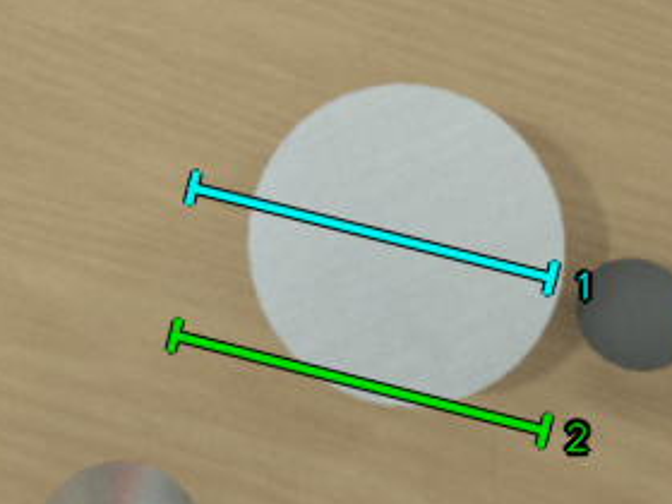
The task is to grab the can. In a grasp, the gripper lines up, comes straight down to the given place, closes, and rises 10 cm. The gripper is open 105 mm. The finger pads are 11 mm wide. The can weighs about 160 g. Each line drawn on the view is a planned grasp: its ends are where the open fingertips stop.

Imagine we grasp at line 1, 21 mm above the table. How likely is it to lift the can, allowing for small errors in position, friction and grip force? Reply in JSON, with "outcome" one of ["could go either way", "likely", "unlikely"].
{"outcome": "likely"}
